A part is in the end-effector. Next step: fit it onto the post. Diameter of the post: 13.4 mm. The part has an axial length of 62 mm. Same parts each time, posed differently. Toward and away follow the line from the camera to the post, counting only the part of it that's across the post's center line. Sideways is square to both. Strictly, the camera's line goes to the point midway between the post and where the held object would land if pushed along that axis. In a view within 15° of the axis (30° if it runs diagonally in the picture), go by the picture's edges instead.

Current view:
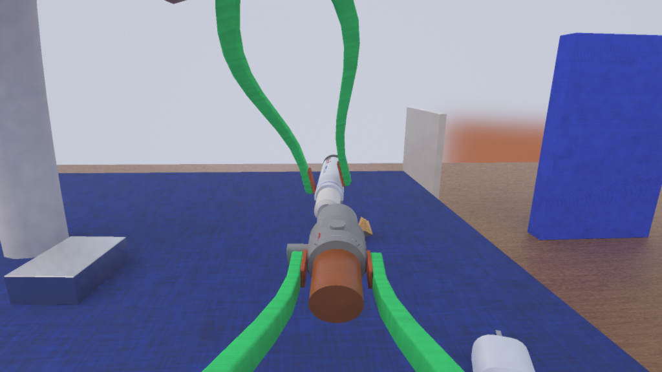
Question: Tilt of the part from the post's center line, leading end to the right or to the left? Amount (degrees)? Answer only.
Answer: Left, 2°
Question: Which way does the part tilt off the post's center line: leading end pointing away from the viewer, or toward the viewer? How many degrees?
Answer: Toward, 5°
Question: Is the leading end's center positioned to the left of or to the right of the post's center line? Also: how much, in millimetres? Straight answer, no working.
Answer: Right, 6 mm
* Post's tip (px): (326, 212)
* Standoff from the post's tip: 11 mm

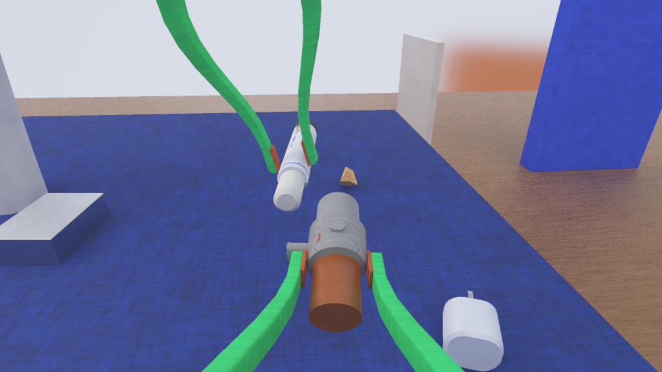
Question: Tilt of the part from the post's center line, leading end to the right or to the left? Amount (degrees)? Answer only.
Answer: Left, 1°
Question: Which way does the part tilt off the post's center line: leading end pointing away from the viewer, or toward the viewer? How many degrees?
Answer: Toward, 7°
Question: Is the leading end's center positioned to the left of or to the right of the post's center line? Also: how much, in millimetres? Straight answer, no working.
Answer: Right, 25 mm
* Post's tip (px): (286, 202)
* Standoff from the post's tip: 3 mm

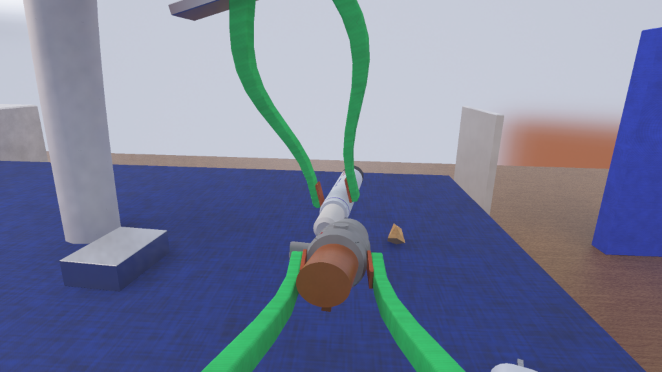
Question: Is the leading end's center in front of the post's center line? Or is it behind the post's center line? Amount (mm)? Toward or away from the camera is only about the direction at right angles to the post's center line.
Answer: In front, 5 mm
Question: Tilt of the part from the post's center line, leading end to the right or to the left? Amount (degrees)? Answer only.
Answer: Right, 3°
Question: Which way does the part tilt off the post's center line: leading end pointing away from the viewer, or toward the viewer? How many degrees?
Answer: Away, 9°
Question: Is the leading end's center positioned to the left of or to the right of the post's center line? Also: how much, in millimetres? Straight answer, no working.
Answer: Right, 12 mm
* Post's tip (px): (325, 230)
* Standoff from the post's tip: 7 mm
